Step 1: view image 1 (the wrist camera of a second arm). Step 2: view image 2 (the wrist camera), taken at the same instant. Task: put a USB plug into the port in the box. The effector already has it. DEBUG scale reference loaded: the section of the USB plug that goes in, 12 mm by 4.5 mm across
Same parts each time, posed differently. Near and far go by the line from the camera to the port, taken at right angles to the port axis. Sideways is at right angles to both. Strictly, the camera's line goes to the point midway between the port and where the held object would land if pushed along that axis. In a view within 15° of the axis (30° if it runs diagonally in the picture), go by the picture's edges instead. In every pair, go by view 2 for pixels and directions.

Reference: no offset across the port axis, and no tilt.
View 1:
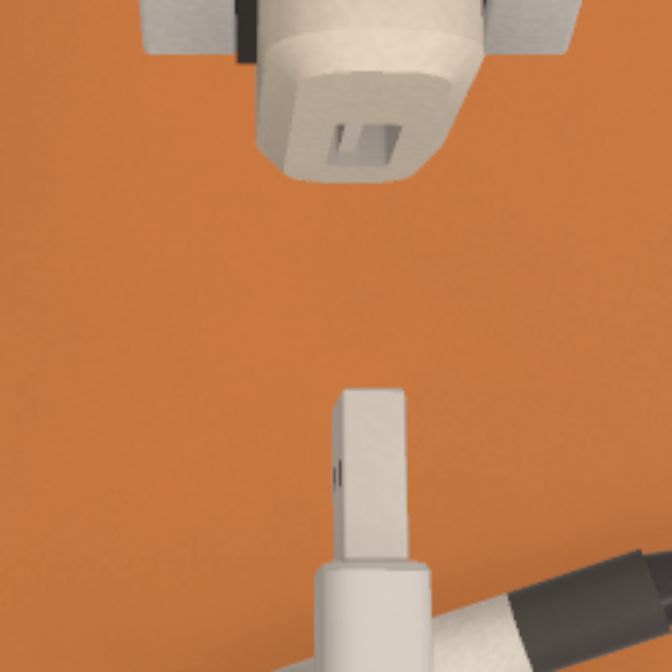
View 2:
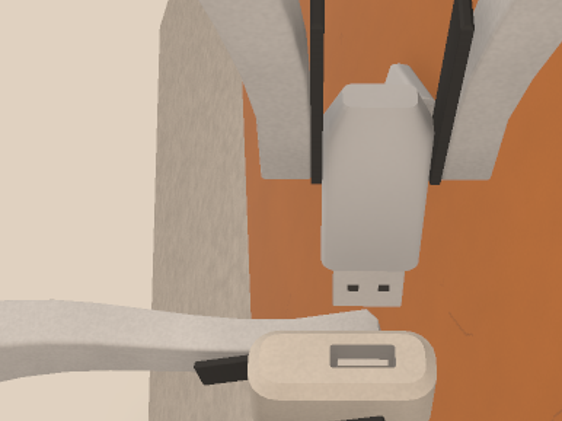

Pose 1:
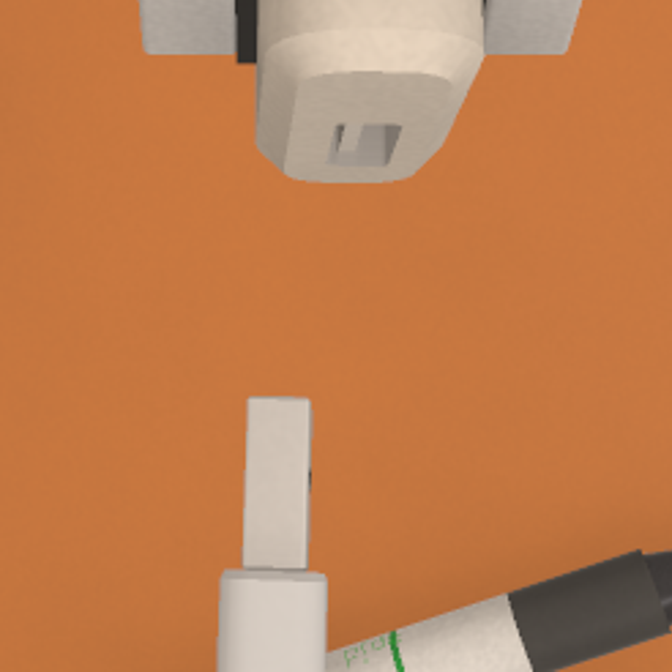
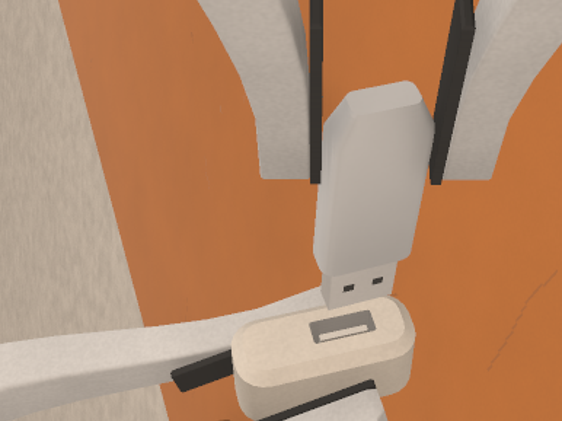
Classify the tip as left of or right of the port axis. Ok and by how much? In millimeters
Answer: right, 2.2 mm
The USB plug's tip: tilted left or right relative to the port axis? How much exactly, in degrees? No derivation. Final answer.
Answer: left, 3°
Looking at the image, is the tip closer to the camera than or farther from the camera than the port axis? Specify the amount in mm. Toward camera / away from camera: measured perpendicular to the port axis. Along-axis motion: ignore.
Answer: closer, 5.9 mm
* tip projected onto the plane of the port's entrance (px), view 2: (352, 353)
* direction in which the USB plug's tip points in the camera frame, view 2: [-0.06, 0.68, 0.73]

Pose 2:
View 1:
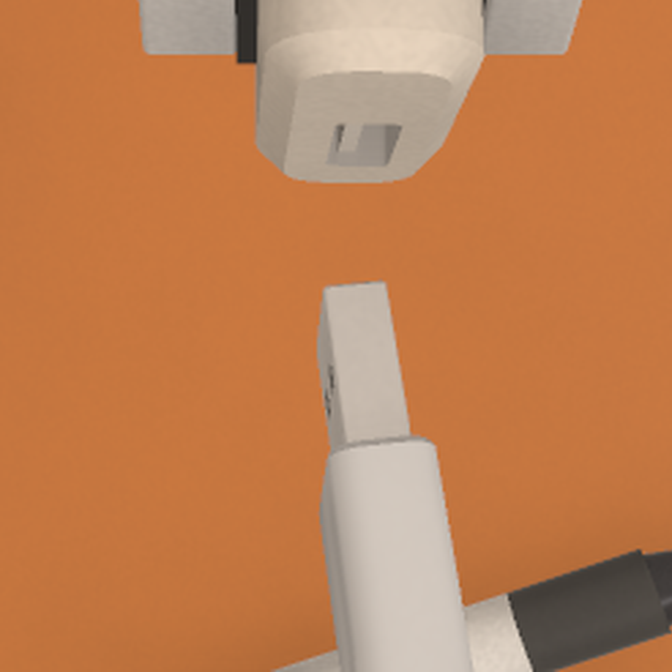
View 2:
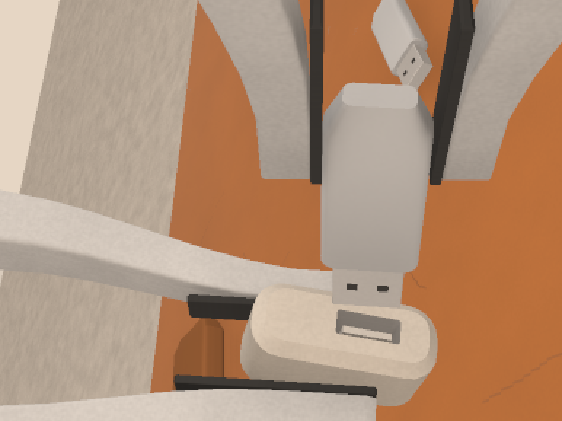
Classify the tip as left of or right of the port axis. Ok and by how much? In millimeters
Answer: left, 3.0 mm
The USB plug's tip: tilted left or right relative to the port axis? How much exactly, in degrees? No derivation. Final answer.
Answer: right, 14°
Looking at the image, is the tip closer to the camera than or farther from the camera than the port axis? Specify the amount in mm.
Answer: closer, 2.9 mm
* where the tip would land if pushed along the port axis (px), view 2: (348, 330)
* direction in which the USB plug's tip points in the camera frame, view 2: [-0.01, 0.70, 0.72]
